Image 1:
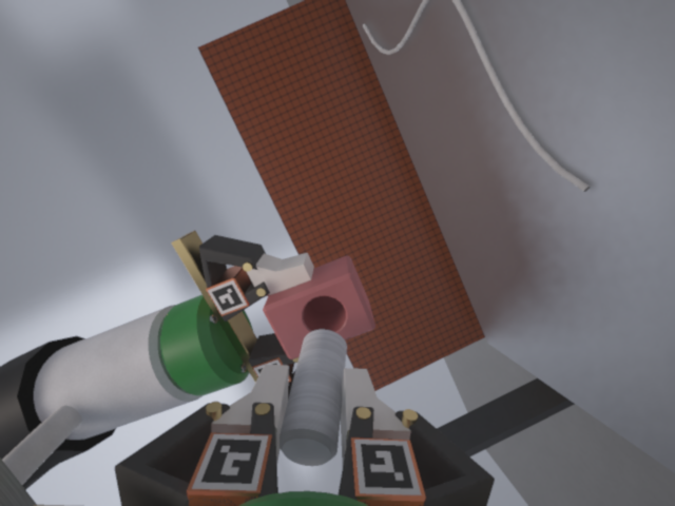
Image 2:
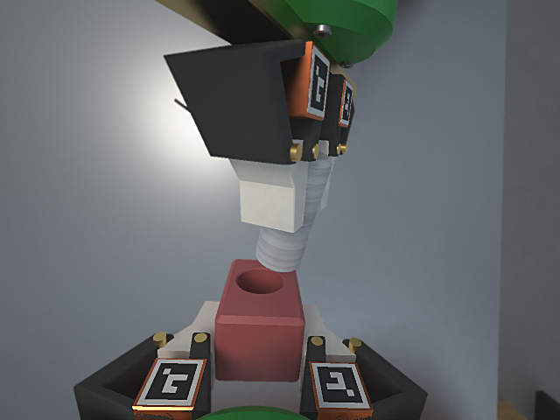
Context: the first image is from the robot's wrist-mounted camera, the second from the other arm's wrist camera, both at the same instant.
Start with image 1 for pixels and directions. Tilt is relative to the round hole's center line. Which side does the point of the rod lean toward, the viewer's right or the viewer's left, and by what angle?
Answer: The viewer's right, 6.2°
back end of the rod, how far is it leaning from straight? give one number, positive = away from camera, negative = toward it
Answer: +12.2°
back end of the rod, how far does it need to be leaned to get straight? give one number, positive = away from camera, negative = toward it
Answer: -12.2°
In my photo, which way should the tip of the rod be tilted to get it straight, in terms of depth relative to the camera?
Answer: Away from the camera
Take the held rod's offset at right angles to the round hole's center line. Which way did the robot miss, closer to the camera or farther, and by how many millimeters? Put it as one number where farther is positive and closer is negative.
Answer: +7.6 mm
